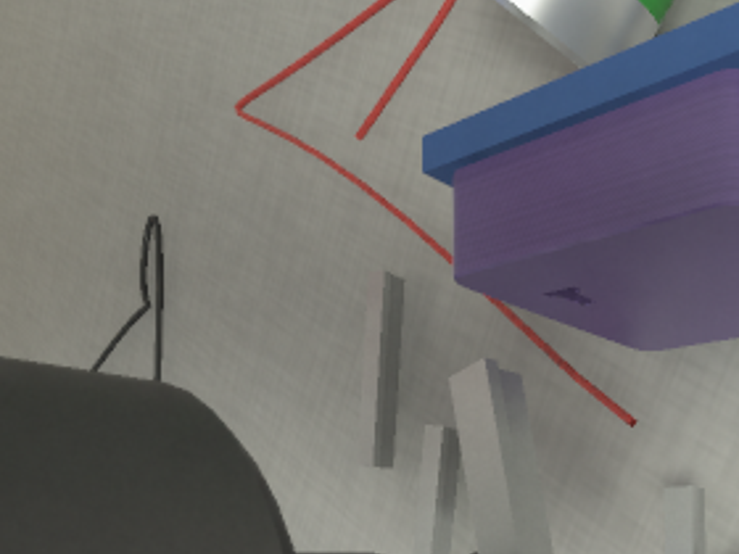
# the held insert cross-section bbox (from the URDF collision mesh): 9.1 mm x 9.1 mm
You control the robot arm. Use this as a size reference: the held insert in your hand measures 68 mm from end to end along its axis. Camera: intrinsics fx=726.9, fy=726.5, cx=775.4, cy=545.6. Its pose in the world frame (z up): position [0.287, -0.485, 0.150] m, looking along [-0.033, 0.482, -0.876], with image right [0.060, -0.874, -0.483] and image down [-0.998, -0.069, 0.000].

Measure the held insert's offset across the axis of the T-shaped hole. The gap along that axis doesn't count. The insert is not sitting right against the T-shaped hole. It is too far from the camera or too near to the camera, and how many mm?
Too near to the camera, by 34.4 mm.
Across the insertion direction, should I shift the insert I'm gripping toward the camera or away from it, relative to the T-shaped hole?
I should shift it away from the camera.
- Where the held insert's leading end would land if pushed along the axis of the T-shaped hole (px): [490, 220]
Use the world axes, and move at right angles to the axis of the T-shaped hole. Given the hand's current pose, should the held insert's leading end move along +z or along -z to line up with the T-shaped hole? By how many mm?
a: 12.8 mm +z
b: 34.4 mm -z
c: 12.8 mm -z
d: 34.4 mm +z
b
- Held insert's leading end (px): [490, 373]
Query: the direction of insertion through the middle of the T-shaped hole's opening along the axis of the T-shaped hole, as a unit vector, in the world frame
[1.00, 0.07, 0.00]
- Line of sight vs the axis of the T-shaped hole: 72°
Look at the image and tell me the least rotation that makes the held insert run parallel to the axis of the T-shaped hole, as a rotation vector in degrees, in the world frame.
[0, 0, -14]
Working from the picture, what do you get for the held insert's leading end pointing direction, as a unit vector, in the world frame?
[0.95, 0.30, 0.00]
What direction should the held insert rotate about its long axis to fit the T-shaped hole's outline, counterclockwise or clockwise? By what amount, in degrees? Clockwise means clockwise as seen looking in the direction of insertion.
2° clockwise
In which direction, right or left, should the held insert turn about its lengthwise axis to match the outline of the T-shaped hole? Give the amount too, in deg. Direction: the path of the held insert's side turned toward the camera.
2° right
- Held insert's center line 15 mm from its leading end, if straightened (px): [490, 464]
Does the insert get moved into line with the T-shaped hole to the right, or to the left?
right
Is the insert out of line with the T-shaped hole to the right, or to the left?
left
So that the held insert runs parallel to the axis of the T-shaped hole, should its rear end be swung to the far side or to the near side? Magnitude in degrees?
10° to the far side
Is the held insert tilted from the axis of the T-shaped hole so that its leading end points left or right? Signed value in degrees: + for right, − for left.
-9
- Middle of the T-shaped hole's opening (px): [574, 297]
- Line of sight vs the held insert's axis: 67°
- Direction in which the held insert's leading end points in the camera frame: [-0.21, -0.97, 0.11]
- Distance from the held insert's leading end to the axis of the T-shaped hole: 37.5 mm
